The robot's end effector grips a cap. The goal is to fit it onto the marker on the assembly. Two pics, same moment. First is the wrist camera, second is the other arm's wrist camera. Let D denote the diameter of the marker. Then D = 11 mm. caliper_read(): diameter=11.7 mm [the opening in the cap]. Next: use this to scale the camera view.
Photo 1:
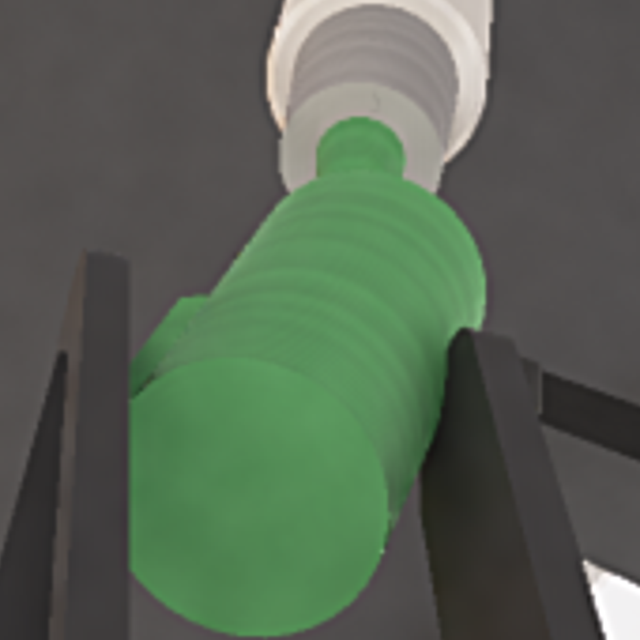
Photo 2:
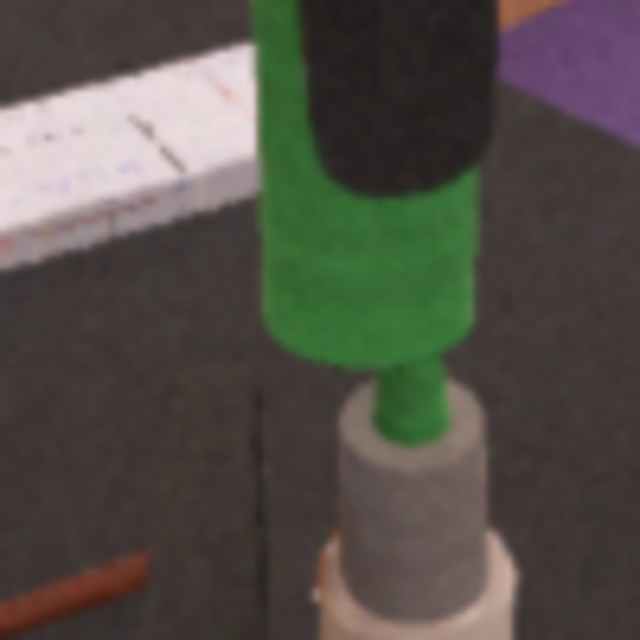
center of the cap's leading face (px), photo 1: (367,283)
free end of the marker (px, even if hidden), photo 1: (349,218)
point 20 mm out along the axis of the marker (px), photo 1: (322,361)
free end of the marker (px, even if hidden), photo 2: (409,309)
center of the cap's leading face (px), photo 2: (368,315)
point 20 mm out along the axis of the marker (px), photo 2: (404,49)
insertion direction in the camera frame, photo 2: [0.08, 0.80, 0.60]
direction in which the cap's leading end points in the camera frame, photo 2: [0.05, 0.87, 0.49]
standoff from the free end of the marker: 1 mm
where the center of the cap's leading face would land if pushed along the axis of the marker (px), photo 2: (369,332)
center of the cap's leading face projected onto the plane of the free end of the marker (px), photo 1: (369,273)
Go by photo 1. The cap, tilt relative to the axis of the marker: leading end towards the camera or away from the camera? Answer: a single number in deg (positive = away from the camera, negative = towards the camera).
3
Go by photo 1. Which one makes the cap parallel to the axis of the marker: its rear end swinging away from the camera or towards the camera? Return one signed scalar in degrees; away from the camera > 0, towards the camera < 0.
3
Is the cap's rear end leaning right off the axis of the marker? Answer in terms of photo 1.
no
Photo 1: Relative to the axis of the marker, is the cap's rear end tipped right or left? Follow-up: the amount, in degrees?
7 degrees left
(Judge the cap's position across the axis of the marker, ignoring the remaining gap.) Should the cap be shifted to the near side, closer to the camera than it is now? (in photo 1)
Yes
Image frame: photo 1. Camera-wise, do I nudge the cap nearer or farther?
nearer
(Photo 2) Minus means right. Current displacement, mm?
3 mm
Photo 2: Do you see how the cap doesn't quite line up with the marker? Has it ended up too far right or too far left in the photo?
It's ended up too far left.
